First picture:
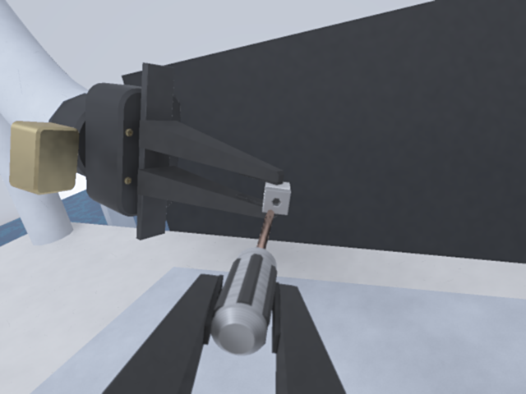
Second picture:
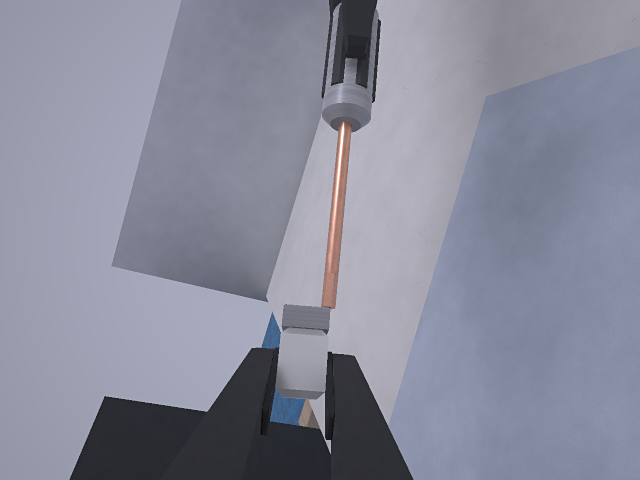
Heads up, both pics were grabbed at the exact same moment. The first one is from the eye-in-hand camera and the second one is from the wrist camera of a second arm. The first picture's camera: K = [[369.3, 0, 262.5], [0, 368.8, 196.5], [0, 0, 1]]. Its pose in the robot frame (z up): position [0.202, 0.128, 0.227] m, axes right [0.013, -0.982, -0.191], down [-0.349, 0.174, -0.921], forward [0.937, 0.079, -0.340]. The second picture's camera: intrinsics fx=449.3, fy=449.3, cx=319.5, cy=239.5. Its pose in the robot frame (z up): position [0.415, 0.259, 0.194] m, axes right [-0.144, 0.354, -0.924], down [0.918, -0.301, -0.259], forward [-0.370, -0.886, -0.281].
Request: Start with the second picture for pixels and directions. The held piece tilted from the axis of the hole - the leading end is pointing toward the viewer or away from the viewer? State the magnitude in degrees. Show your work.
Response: Leading end at [328, 308]
50 mm back along its center line: [343, 149]
If it were straight, that would be at [338, 155]
The difference has a component of 6.4 px toward the viewer
At about 1.67 px/mm, that's 6.4 / 1.67 = 3.8 mm
Its tail end leans asin(3.8 / 50) = 4° that way, so its leading end points away from the viewer
Answer: 4° away
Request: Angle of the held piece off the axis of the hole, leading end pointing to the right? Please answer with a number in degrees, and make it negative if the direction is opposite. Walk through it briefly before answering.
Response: Leading end at [328, 308]
50 mm back along its center line: [343, 149]
If it were straight, that would be at [338, 155]
The difference has a component of 4.3 px to the right
At about 3.14 px/mm, that's 4.3 / 3.14 = 1.4 mm
Its tail end leans asin(1.4 / 50) = 2° that way, so its leading end points to the left
Answer: -2
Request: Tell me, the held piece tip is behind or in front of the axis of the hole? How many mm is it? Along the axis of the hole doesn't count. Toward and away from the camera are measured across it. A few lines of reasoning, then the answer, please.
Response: The second picture: leading end at [328, 308], hole at [306, 310]
The first picture: leading end at [270, 212], hole at [276, 202]
Let g be the gap along the axis, d the offset away from the second picture's camera, and s the offset to the right in the second picture
s ≈ 6.1 mm
In the second picture it looks 1.1 mm out along the axis: 0.98 g - 0.2 d = 1.1
In the first picture it looks -3.3 mm across the axis (right is positive): 0.98 d - 0.18 s = -3.3
Solving: g = 0.7 mm, d = -2.2 mm
Answer: 2.2 mm in front
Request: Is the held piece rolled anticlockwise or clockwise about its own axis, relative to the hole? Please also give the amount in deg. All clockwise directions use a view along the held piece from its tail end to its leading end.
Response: Can't tell exactly from this view: probably between 11° anticlockwise and 41° anticlockwise. I'd look again from closer, or from another side.
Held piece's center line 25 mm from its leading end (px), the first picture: [265, 230]
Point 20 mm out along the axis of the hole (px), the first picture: [276, 214]
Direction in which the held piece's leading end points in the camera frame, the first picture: [0.11, -0.29, 0.95]
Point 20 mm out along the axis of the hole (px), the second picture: [312, 245]
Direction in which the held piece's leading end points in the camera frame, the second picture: [-0.10, 0.96, -0.27]
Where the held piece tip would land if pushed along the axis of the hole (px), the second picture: [327, 310]
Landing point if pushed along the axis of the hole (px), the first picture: [270, 212]
